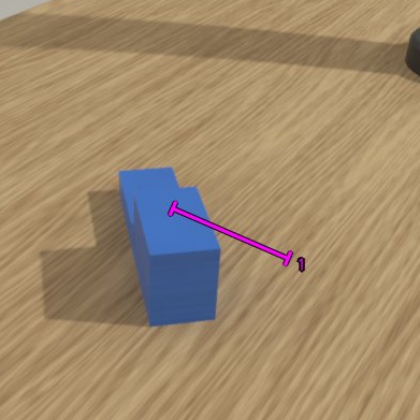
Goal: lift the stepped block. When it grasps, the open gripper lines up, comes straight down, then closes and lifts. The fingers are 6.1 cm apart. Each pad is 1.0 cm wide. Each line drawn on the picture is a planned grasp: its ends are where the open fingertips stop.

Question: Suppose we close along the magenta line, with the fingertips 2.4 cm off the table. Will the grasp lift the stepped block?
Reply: No.
